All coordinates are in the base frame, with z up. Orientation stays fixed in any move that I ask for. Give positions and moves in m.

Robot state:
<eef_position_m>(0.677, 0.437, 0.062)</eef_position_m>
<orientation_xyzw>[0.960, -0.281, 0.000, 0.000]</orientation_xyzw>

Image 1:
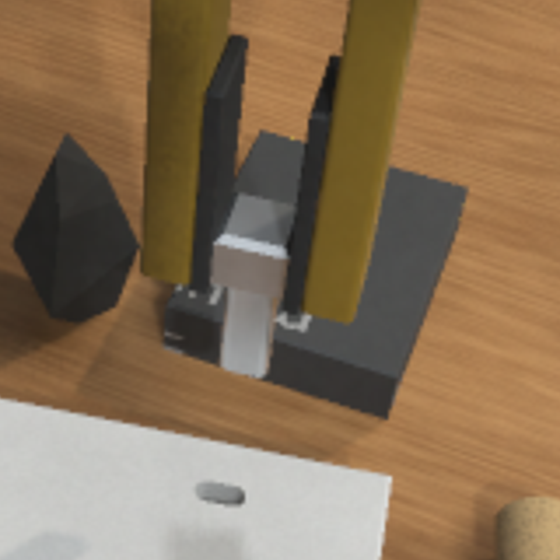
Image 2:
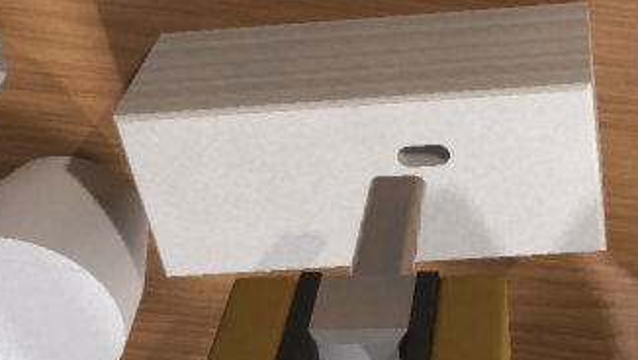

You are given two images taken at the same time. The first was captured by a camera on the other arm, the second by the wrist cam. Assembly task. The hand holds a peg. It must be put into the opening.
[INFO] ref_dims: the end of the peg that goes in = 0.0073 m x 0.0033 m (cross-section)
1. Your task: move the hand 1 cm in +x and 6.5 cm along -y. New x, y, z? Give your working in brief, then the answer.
Now at (0.677, 0.437, 0.062)
Move by (0.010, -0.065, 0.000)
x: 0.677 + 0.010 = 0.687
y: 0.437 - 0.065 = 0.372
z: 0.062 + 0.000 = 0.062
Answer: (0.687, 0.372, 0.062)
